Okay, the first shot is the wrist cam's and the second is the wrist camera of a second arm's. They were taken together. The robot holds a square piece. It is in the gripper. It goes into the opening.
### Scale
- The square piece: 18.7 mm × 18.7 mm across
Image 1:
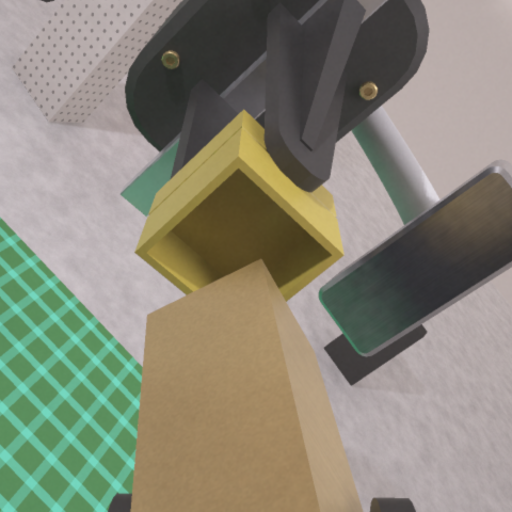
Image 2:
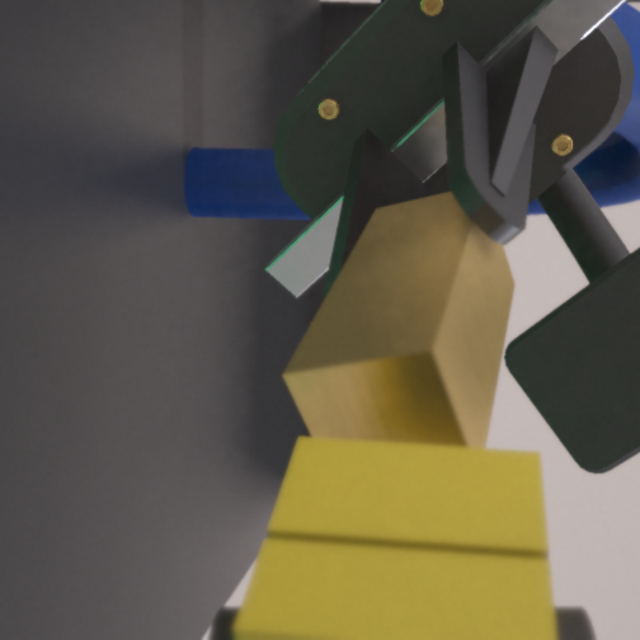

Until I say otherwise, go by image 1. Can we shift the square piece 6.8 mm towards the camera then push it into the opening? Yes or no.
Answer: No. Tilt the square piece's tail end 7° left and 3° away from the camera, pivoting on its leading end. Turn it 18° counterclockwise, as seen from its tail end. Then make that move, and slide it straight in.
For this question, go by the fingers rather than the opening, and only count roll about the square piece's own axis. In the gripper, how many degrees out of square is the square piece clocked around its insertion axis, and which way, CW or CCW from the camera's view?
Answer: 27° CCW
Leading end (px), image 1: [233, 333]
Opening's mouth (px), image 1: [239, 253]
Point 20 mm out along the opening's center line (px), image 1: [232, 328]
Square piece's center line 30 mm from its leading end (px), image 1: [252, 491]
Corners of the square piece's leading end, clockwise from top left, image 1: [147, 314], [261, 258], [314, 351], [207, 402]
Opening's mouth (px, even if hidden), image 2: [416, 534]
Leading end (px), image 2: [382, 427]
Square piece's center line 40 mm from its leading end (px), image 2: [440, 263]
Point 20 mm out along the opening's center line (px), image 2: [429, 419]
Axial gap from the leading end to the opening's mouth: 12.0 mm
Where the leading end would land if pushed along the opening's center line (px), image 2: [368, 498]
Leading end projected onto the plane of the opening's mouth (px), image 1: [236, 289]
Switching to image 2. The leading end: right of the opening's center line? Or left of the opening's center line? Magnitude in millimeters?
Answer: Left, 5.6 mm
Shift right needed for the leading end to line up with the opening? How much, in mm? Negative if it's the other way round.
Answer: 5.6
